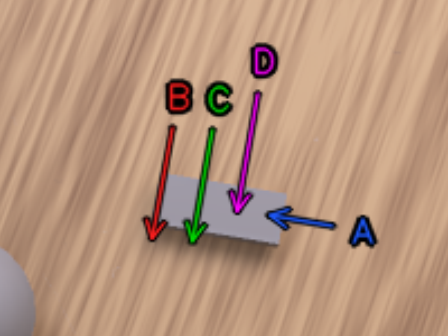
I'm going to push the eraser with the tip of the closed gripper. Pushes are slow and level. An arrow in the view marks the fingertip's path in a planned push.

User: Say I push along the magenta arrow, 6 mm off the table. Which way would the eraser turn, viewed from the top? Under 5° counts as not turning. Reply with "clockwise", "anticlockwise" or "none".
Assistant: clockwise
